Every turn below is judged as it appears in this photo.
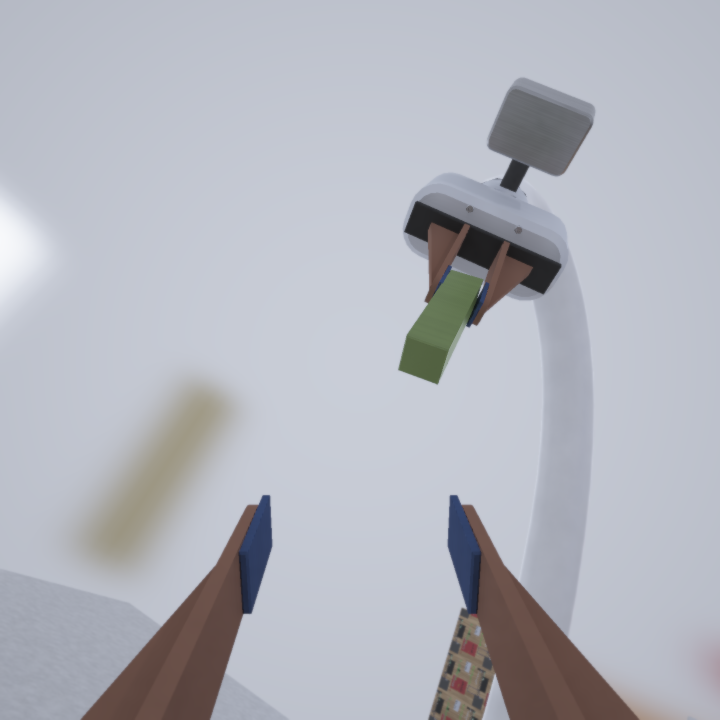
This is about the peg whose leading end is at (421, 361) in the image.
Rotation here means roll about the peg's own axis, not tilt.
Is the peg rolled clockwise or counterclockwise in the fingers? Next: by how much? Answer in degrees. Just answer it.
counterclockwise, 9.0°
